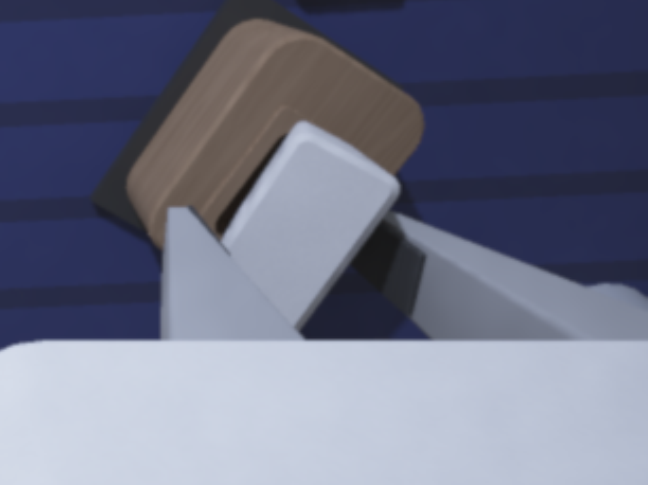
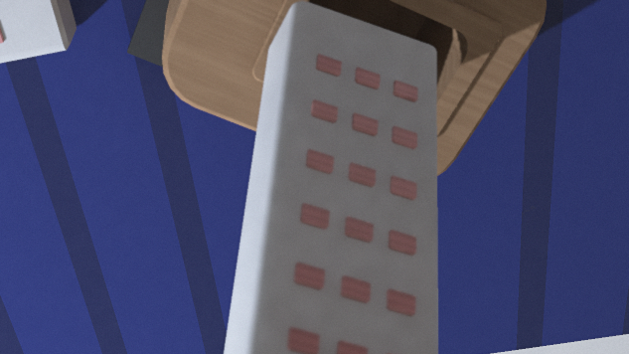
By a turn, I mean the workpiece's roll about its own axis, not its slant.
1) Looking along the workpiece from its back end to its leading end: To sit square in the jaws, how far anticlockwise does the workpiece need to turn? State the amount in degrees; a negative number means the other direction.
29
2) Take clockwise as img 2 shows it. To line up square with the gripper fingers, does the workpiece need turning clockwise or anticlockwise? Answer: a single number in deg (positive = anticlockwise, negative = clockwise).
29
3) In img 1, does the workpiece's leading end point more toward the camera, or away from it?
Away
